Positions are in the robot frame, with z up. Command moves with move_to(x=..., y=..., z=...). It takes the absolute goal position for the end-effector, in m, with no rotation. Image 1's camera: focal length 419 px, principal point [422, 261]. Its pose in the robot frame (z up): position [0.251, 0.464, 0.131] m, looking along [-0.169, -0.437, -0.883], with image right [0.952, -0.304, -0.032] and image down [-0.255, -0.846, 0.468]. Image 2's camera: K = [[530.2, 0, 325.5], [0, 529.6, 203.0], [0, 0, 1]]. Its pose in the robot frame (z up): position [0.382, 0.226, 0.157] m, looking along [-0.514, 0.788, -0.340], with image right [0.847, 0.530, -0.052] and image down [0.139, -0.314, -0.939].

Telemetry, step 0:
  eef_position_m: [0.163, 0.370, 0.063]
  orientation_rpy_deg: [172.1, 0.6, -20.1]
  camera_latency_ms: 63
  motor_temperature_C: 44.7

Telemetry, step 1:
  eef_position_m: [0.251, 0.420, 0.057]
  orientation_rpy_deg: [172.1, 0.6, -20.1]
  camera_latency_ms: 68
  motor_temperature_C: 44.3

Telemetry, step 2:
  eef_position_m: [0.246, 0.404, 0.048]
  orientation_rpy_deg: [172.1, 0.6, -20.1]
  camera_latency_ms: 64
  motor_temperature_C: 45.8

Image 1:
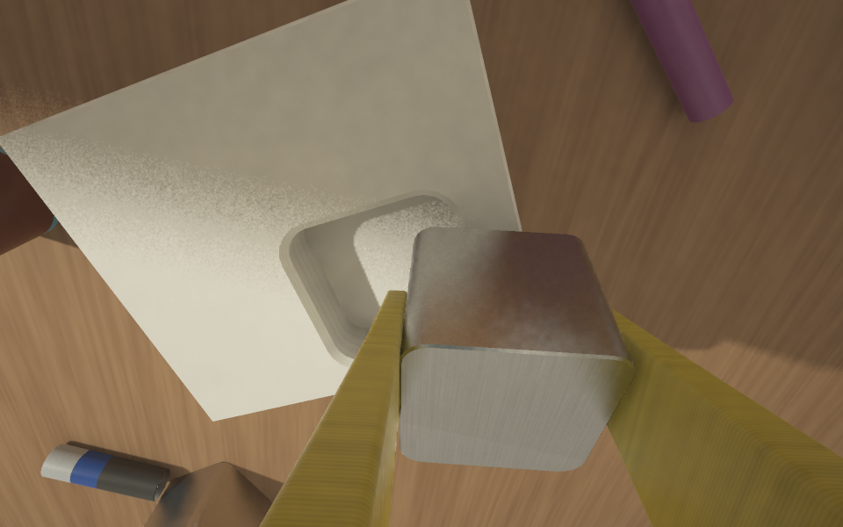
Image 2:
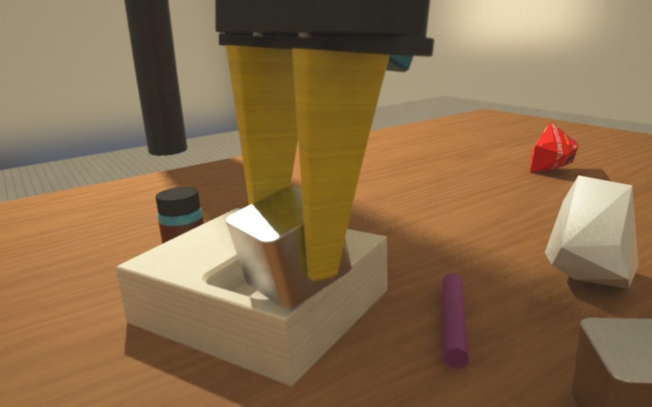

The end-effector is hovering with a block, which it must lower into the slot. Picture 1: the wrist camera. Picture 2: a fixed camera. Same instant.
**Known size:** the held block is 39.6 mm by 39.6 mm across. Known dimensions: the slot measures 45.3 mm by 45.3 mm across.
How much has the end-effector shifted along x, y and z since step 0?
[0.083, 0.034, -0.015]
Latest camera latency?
64 ms
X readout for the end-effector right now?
0.246 m
